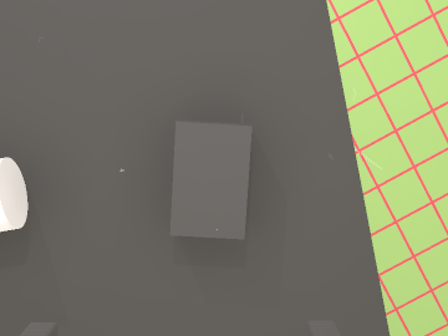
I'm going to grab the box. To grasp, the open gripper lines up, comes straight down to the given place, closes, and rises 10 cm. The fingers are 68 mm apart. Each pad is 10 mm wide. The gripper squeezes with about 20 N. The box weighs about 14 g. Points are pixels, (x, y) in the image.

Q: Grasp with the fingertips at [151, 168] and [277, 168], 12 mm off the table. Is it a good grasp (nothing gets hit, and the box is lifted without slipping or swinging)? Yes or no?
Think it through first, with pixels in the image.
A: Way in: clear.
The fingers overlap it by 12 mm from their tips.
Width at the pads: 39 mm
Once gripped, the pads press on it head-on.
Weight: about 14 g
Center of mass: [210, 178], 5 mm horizontally from the middle of where it's gripped
The pads can hold that.
Answer: Yes
